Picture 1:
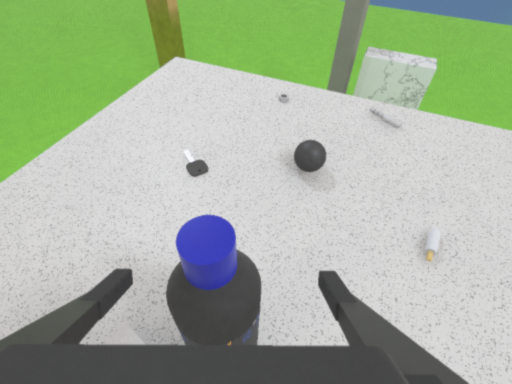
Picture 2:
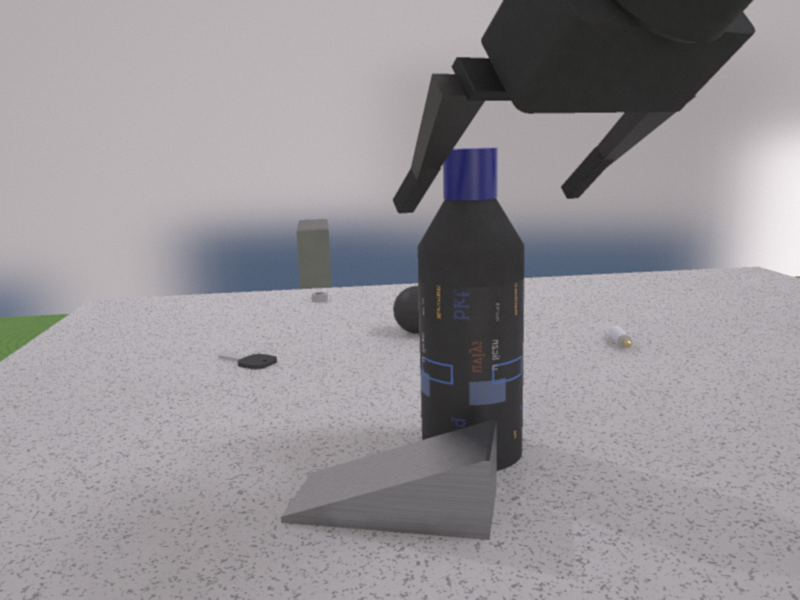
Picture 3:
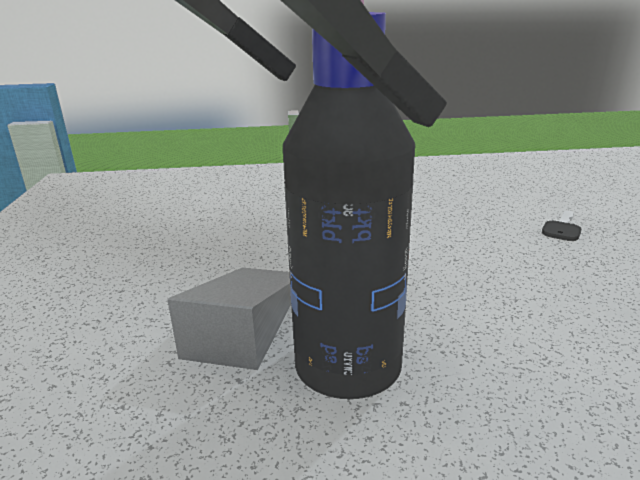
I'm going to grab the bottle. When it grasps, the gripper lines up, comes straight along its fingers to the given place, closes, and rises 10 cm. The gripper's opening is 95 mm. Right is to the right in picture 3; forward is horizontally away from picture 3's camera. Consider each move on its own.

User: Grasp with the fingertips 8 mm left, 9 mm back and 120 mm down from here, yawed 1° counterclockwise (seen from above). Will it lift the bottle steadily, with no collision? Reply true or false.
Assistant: false

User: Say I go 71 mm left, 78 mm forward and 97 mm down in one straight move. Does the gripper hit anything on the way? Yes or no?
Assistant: Yes

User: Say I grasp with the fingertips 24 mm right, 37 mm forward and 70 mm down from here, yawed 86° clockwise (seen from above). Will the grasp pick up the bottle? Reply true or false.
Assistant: false

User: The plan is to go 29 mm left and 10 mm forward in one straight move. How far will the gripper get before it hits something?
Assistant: All the way

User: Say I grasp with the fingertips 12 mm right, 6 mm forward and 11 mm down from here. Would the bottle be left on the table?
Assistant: No.

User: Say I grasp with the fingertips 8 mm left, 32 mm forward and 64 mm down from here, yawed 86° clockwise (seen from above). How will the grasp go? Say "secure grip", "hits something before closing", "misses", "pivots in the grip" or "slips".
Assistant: slips

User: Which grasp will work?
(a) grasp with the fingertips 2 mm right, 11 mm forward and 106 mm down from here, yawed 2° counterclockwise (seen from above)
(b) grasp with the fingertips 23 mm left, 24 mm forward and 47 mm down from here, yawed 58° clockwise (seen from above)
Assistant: (a)

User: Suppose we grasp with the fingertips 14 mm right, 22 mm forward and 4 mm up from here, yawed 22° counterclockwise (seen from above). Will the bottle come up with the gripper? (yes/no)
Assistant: yes

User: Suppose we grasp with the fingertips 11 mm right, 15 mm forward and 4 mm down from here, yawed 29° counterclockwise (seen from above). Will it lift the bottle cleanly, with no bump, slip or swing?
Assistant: Yes.

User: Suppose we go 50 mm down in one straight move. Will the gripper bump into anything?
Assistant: No.

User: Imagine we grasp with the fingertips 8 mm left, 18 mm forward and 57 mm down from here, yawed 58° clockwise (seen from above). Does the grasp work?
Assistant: Yes

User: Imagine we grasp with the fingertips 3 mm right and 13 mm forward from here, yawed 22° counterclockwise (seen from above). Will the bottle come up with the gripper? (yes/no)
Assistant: yes
